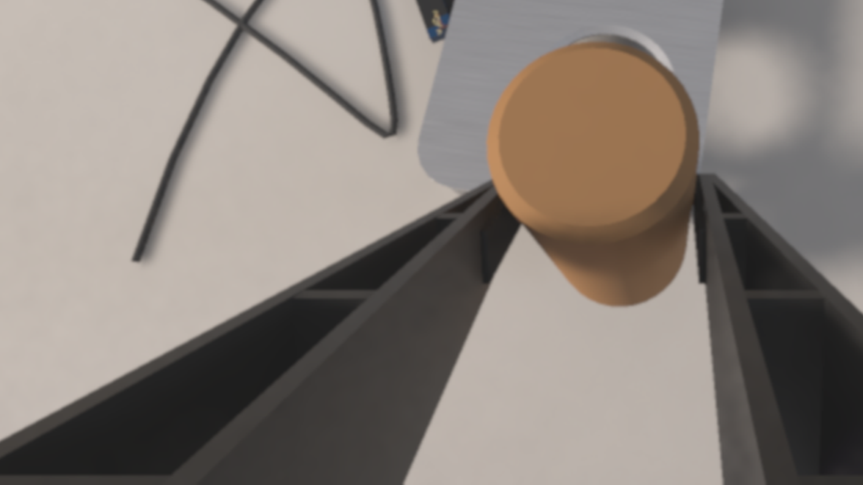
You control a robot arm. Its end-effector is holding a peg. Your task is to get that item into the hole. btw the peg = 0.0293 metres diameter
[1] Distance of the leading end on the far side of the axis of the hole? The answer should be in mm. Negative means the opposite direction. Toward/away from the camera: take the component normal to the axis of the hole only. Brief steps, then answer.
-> Leading end at (621, 241), hole at (603, 91)
Gap along the axis ≈ 0.5 mm
Pushed straight in, it lands at (622, 241)
Its miss has a component of 149.6 px towards the camera
Scale that way ≈ 4.14 px/mm
Offset = 149.6 / 4.14 = 36.1 mm
Answer: -36.1

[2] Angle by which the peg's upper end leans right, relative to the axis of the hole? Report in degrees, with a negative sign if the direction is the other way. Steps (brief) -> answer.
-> Leading end at (621, 241)
50 mm back along its center line: (606, 183)
If it were straight, that would be at (604, 191)
The difference has a component of 3.3 px right
At about 6.08 px/mm, that's 3.3 / 6.08 = 0.5 mm
Its upper end leans asin(0.5 / 50) = 1° that way, so its leading end points left
Answer: 1

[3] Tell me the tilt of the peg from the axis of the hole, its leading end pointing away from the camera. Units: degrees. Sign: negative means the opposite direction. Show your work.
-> If it were straight, the peg would be seen about 10° from end-on
It's seen about 11° from end-on
Its upper end leans 11 - 10 = 1° away from the camera, so its leading end points towards the camera
Answer: -1
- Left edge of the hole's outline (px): (540, 107)
